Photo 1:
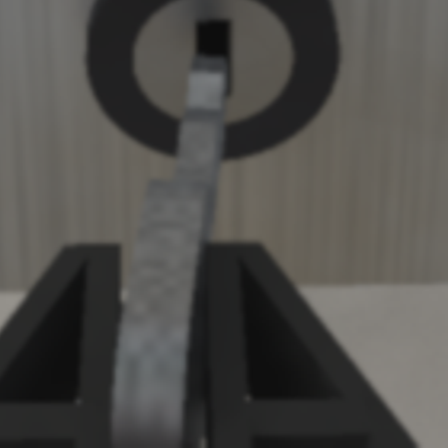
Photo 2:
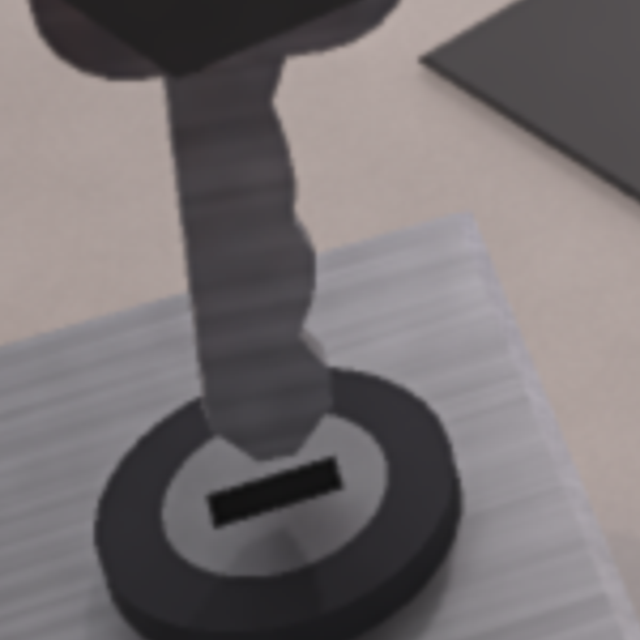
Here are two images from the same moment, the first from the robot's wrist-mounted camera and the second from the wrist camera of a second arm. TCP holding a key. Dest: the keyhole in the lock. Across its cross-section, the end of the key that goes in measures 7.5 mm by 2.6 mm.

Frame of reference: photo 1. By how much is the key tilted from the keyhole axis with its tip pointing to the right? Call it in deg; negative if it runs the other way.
6

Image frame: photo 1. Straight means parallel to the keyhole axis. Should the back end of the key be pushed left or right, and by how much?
Right, 6°

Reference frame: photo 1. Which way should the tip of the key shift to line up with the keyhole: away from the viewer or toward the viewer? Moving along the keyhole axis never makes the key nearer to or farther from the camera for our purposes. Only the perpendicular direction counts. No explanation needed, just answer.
Away

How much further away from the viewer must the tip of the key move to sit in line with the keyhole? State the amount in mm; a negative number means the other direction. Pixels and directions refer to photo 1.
0.7

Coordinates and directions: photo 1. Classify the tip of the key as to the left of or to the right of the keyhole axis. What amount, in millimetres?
0.3 mm left

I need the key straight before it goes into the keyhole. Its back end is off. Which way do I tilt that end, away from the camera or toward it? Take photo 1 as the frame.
Away from the camera.

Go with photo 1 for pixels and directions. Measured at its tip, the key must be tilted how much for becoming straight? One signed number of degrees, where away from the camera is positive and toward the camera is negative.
-8°

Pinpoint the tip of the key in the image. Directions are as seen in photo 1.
(210, 77)

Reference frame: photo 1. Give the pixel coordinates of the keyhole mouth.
(213, 59)

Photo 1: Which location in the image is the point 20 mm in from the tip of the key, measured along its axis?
(190, 223)

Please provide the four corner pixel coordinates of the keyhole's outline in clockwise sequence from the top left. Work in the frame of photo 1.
(194, 19), (231, 19), (231, 97), (195, 98)

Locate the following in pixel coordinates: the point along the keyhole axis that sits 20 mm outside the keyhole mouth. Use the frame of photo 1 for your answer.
(221, 227)

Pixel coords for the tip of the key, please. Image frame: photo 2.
(274, 446)

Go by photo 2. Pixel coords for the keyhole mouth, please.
(275, 492)

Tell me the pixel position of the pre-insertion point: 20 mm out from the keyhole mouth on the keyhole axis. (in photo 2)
(203, 239)

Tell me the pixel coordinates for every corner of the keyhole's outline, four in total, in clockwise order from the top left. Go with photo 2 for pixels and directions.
(205, 495), (335, 455), (345, 489), (213, 530)

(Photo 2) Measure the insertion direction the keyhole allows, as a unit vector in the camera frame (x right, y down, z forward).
[0.09, 0.82, 0.57]

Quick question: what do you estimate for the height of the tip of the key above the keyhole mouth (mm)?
3.3

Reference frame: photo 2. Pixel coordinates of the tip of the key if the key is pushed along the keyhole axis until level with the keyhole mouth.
(285, 485)

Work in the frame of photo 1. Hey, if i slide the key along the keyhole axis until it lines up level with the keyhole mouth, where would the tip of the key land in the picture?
(209, 52)

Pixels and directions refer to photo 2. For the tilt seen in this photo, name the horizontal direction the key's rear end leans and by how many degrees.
Right, 7°

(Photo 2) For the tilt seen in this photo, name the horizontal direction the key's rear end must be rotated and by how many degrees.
Left, 7°
